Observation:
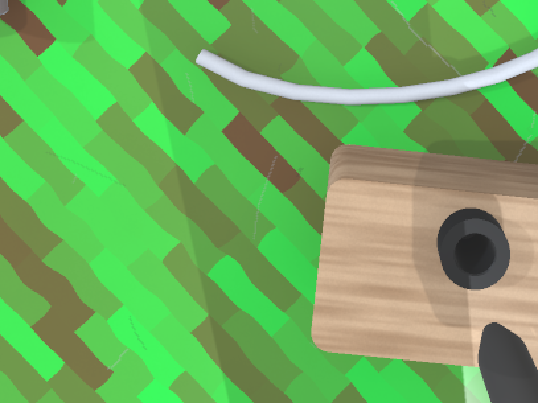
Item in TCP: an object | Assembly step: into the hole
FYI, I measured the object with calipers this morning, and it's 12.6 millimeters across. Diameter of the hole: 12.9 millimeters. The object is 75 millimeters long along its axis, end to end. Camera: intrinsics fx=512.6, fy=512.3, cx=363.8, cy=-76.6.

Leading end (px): (493, 335)
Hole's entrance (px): (475, 254)
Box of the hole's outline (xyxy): [455, 234, 495, 274]
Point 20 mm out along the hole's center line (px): (491, 299)
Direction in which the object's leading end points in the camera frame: [-0.05, 0.06, 1.00]
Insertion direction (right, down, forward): [-0.01, 0.02, 1.00]

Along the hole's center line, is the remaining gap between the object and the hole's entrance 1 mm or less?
No
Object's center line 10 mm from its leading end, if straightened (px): (505, 367)
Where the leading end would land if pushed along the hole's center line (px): (467, 258)

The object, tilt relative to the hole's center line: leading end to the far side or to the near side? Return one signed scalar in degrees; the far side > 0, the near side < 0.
+1.8

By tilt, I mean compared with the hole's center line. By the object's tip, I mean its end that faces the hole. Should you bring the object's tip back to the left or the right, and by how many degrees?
The right, 2.7°

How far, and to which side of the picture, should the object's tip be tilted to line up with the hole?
2.7° to the right
